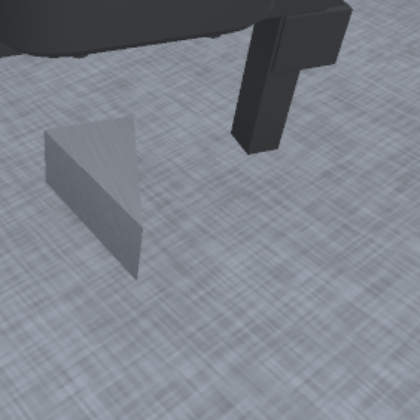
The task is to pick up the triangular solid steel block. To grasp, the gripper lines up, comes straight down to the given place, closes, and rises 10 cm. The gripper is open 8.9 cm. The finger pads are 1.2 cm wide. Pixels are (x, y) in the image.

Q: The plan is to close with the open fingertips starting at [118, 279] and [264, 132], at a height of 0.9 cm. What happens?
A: It's held firmly, and lifts cleanly.
